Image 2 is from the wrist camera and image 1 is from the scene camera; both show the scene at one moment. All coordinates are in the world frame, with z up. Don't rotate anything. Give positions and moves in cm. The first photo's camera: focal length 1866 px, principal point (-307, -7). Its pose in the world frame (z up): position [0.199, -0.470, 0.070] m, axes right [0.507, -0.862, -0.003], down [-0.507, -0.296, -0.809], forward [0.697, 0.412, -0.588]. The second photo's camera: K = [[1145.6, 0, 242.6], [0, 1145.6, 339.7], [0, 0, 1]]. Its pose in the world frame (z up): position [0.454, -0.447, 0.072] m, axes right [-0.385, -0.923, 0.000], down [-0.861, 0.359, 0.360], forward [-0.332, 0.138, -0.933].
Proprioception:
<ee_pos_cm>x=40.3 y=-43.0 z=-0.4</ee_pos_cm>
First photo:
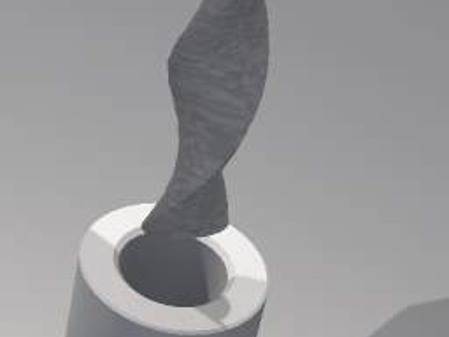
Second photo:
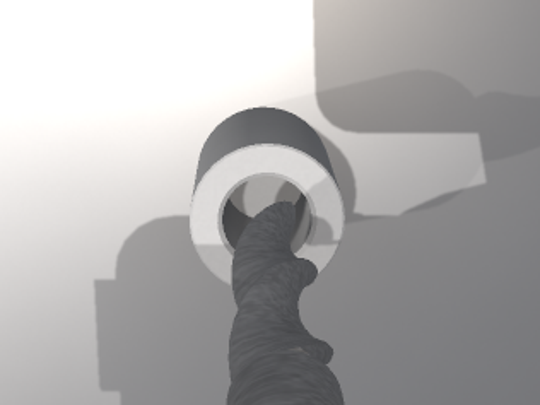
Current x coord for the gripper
40.3
